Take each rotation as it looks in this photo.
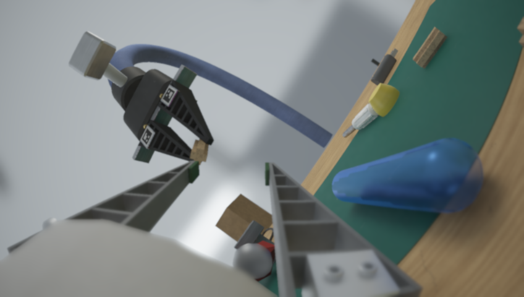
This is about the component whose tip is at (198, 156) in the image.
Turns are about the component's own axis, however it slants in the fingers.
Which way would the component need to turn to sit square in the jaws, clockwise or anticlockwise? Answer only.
Clockwise
